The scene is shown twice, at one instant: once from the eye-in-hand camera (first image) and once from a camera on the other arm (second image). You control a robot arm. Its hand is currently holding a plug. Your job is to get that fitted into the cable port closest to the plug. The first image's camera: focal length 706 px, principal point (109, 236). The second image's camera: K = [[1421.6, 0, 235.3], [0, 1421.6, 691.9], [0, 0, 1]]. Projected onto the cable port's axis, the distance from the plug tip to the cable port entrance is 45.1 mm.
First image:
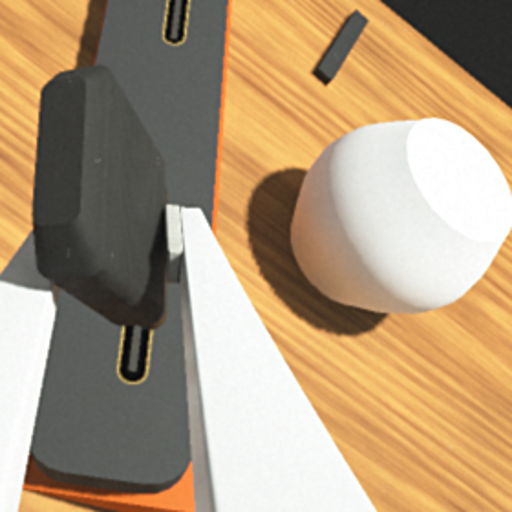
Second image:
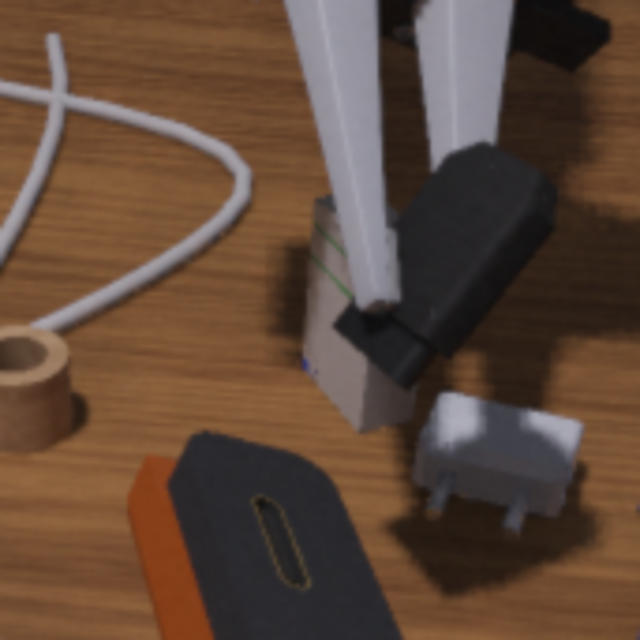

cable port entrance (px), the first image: (138, 324)
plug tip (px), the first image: (151, 253)
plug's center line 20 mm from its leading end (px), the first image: (120, 217)
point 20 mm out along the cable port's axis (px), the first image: (142, 288)
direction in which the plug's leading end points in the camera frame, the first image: [0.32, 0.32, 0.89]
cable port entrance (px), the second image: (280, 541)
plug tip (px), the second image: (368, 358)
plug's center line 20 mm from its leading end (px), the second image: (431, 277)
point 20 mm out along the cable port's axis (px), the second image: (322, 470)
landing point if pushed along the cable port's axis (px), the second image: (271, 526)
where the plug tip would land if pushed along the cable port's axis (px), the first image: (139, 343)

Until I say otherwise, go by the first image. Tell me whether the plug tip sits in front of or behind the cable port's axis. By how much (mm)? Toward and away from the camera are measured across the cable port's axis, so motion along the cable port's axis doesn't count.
4.9 mm in front

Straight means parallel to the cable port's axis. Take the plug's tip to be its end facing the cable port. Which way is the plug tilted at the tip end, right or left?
Right

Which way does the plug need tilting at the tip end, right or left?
Left

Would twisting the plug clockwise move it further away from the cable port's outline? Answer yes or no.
No

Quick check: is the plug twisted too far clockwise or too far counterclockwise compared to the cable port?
counterclockwise

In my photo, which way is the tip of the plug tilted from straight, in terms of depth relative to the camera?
Away from the camera

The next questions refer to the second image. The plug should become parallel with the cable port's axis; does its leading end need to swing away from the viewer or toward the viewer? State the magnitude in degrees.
21 degrees away

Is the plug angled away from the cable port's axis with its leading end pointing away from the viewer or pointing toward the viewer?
toward
